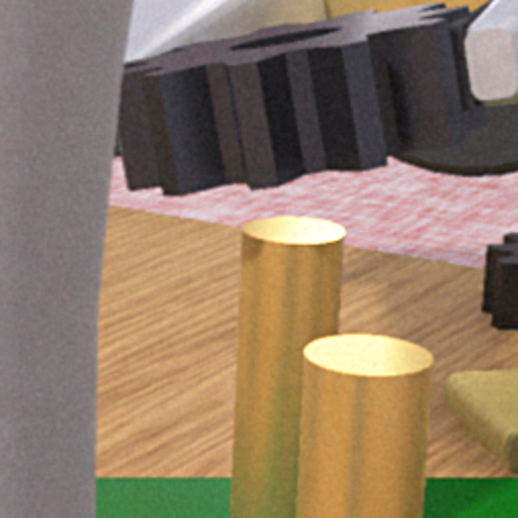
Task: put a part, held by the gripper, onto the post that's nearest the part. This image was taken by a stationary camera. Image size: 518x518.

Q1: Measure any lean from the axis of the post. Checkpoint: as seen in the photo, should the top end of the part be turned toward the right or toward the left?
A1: right
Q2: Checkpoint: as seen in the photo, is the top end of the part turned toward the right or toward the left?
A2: left
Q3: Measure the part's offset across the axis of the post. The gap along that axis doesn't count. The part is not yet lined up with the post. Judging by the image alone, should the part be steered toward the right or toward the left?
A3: Toward the left
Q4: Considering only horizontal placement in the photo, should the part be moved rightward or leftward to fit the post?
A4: It should be moved leftward.
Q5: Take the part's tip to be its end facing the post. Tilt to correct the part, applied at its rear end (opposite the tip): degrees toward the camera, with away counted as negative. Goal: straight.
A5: 3°
